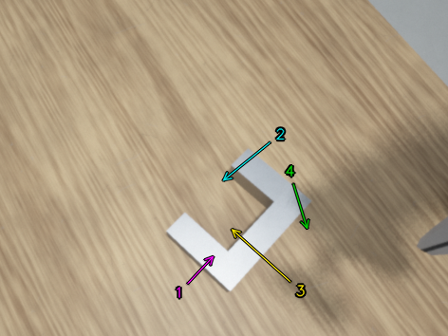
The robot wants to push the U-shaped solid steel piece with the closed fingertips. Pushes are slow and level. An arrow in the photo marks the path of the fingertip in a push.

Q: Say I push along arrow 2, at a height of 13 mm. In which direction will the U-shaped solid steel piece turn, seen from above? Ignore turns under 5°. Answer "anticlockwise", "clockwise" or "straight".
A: anticlockwise
